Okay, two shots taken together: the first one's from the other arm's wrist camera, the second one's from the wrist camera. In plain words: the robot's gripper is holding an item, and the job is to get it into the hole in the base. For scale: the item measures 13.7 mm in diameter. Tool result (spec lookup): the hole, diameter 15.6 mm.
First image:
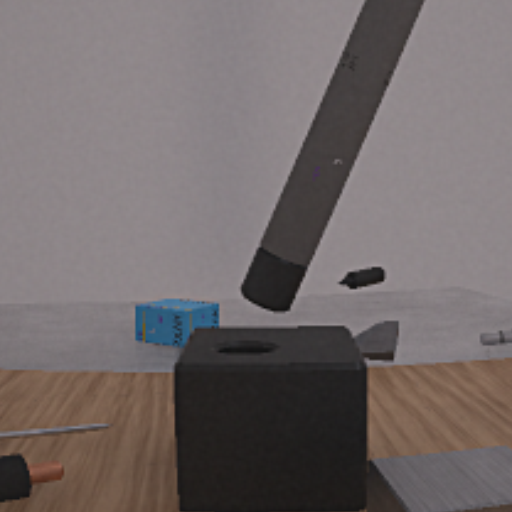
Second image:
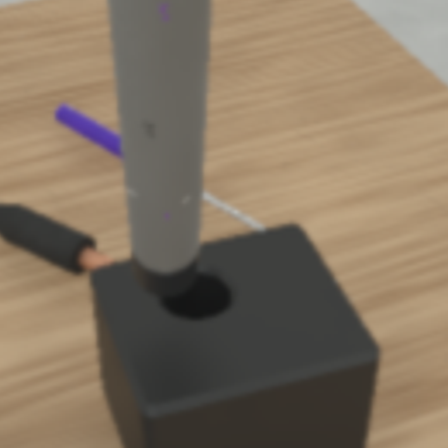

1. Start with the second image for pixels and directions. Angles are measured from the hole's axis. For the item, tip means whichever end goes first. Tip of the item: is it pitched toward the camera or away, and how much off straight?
Away, 24.3°

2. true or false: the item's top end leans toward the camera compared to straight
true

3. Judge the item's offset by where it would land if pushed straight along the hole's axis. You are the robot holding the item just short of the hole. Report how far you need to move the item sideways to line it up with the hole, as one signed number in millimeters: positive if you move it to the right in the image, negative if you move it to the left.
+6.4 mm

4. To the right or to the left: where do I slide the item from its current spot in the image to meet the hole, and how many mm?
To the right, 6.4 mm

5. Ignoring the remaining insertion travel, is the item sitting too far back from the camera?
No.
